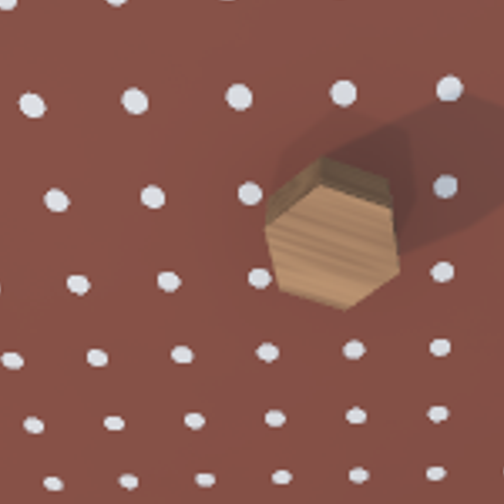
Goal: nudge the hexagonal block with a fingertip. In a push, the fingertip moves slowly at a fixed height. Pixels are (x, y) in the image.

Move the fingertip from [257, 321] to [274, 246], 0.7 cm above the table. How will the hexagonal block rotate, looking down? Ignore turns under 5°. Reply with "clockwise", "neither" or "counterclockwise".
clockwise
